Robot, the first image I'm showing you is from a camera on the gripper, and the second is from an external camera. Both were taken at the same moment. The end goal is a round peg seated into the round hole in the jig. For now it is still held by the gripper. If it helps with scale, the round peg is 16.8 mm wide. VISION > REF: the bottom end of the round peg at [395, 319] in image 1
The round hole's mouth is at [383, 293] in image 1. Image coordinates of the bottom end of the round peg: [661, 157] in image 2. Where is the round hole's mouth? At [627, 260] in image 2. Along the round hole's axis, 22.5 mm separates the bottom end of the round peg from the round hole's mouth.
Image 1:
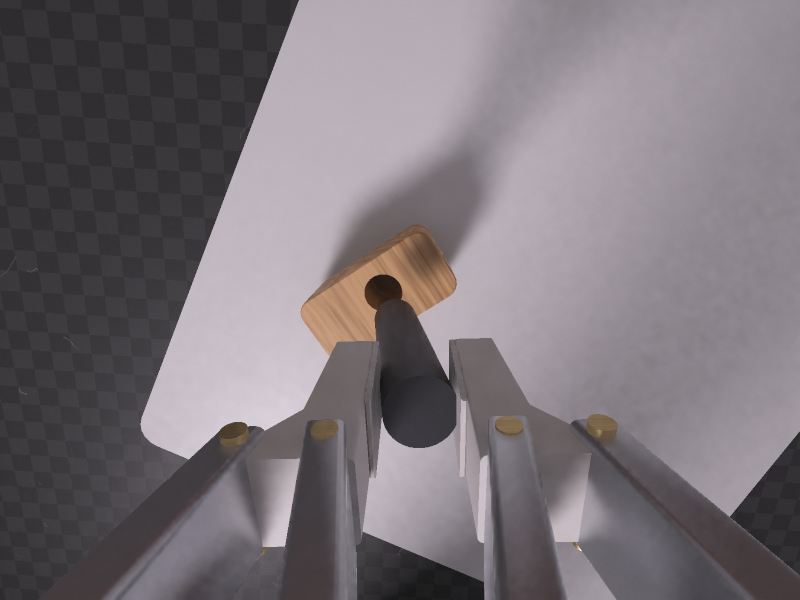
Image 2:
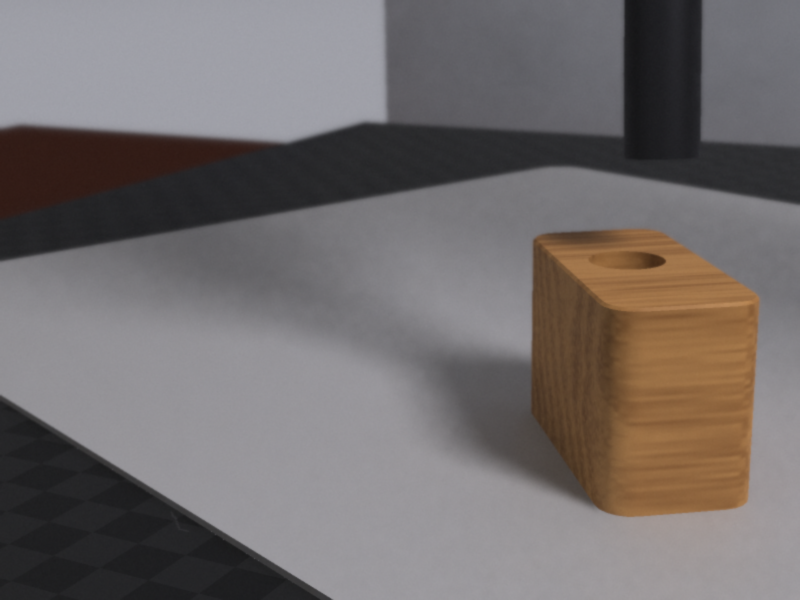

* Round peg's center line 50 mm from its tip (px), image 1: [406, 360]
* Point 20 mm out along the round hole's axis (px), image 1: [380, 304]
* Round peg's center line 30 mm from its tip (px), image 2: [662, 19]
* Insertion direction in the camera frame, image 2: [0.02, 0.96, 0.27]
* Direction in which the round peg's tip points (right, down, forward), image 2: [0.02, 0.99, 0.16]
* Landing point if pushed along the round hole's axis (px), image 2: [658, 256]
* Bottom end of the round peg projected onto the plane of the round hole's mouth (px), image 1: [397, 305]
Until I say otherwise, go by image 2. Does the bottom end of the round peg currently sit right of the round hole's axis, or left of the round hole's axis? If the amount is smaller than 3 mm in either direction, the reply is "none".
Right
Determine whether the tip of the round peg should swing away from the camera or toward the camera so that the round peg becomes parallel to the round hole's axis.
Away
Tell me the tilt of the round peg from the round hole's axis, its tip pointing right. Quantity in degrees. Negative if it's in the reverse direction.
2
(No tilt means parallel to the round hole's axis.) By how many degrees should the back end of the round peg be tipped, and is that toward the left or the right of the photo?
2°, toward the right.
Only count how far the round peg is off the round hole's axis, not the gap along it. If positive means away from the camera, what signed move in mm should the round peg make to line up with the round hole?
-4.6 mm
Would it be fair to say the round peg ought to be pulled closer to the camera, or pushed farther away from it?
pulled
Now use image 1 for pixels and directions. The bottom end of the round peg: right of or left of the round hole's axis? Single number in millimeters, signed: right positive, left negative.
6.2
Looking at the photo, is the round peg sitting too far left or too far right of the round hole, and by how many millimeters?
Too far right, 6.2 mm
